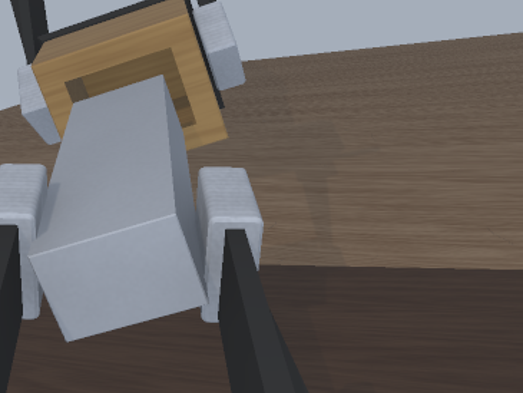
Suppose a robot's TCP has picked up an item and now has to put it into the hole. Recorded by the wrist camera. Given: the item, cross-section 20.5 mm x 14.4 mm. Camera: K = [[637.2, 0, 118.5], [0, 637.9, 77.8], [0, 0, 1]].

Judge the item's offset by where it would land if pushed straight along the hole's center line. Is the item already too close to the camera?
No
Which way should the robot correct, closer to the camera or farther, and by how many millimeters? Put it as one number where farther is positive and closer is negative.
-0.7 mm
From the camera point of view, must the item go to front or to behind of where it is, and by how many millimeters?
To front, 0.7 mm
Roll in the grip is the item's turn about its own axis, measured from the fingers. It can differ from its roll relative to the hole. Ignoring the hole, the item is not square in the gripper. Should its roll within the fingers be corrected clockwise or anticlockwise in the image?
Clockwise
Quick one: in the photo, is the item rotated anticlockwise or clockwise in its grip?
It's rotated anticlockwise in its grip.
